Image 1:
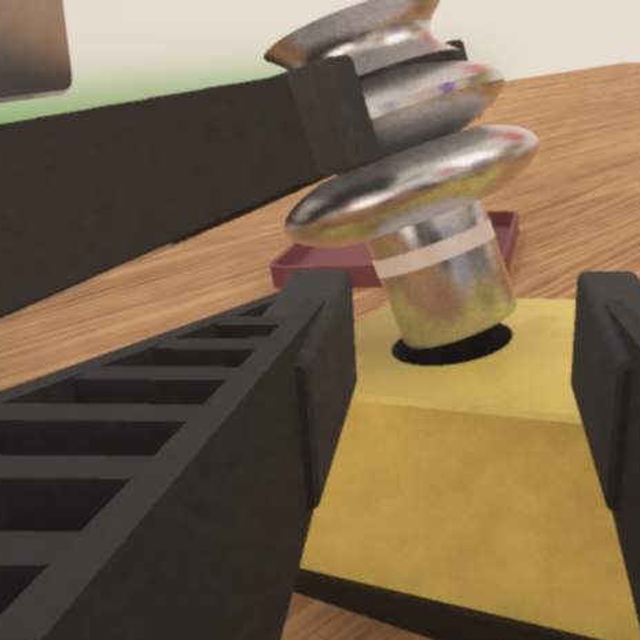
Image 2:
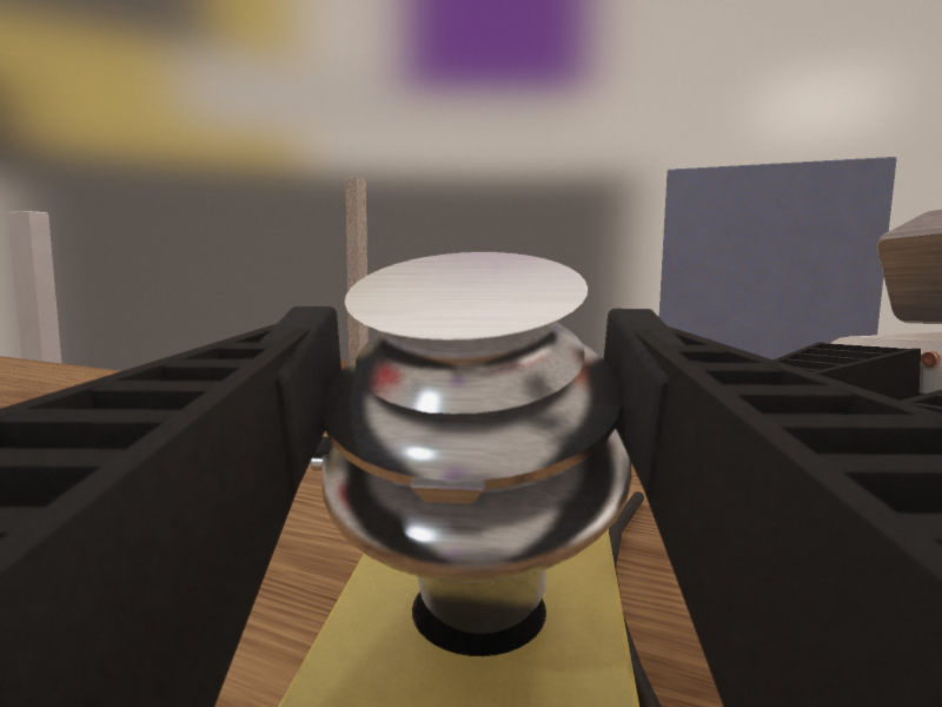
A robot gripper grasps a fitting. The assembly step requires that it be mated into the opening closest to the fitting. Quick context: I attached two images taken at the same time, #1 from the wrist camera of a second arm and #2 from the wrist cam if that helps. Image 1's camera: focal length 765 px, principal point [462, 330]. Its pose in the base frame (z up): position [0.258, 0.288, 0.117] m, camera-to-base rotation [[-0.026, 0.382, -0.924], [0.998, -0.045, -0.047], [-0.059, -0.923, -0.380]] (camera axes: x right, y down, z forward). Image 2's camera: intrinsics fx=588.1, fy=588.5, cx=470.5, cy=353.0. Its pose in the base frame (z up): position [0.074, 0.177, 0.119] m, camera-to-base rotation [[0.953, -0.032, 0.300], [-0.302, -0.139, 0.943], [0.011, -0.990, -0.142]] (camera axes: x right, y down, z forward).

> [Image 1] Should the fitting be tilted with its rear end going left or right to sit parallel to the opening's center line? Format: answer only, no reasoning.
Right

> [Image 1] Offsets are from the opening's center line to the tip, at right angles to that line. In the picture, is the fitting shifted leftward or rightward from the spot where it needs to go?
It's shifted rightward.

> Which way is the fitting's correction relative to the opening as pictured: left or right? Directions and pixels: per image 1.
Left

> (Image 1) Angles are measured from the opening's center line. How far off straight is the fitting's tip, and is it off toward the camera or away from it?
8°, toward the camera

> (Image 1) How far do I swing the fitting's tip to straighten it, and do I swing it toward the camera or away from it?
8°, away from the camera

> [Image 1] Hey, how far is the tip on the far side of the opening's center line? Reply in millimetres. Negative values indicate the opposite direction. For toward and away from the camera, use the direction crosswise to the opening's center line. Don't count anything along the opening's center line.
-1.9

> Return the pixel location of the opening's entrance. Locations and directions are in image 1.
[452, 341]

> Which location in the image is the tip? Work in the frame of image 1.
[462, 325]

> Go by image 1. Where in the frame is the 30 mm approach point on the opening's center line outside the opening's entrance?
[430, 201]

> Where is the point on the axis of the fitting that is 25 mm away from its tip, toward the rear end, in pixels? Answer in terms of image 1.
[420, 211]

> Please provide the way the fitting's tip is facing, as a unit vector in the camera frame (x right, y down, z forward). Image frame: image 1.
[0.33, 0.92, 0.20]

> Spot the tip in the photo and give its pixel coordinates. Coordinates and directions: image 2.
[482, 581]

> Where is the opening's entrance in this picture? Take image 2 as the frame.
[479, 607]

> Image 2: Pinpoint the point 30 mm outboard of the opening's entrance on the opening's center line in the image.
[479, 465]

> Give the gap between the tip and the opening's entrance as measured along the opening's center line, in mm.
3.8

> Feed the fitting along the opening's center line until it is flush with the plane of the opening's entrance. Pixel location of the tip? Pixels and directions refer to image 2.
[482, 597]

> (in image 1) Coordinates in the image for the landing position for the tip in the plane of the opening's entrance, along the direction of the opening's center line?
[464, 342]

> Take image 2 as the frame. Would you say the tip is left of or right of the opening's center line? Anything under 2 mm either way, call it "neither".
neither

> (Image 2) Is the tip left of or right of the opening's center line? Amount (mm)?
0.7 mm right
